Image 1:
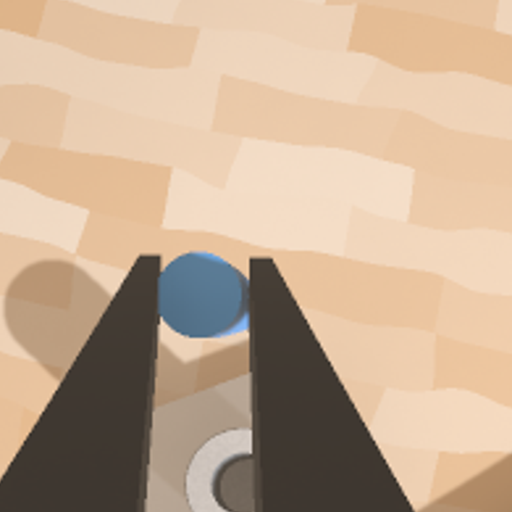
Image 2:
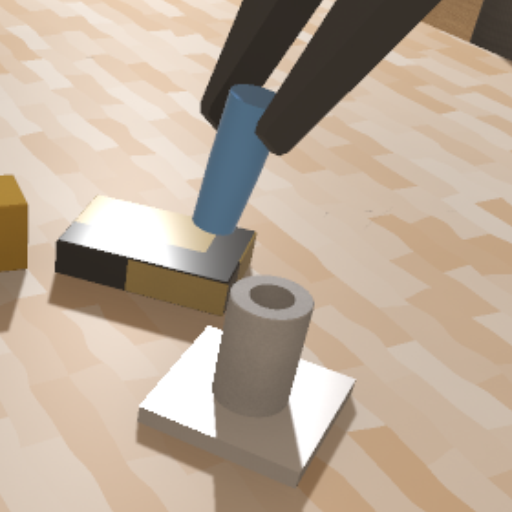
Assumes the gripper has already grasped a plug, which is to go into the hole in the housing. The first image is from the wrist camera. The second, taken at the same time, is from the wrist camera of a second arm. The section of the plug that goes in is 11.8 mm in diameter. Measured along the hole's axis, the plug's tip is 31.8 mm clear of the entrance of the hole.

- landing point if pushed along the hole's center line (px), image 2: (194, 335)
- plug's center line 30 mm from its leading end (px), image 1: (198, 294)
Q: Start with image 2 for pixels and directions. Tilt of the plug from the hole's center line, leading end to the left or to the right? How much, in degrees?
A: left, 9°
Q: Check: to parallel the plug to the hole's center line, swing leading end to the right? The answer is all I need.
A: yes
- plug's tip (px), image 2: (213, 223)
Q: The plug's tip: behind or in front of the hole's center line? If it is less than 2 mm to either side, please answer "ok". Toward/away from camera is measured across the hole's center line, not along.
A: in front
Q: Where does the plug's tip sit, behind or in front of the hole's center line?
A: in front
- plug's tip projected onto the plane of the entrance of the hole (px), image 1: (238, 332)
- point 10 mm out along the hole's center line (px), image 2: (279, 264)
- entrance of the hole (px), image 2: (272, 296)
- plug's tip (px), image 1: (230, 304)
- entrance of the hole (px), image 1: (243, 484)
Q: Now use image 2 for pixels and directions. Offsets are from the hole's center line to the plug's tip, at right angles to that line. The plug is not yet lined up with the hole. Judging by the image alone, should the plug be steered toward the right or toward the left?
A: Toward the right
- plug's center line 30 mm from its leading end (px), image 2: (258, 98)
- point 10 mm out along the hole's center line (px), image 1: (240, 482)
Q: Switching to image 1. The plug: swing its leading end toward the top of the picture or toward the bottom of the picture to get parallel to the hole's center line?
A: down
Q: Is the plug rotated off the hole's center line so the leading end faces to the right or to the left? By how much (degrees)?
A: right, 6°
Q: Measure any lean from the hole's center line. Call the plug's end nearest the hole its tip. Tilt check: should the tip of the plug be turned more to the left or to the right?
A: left
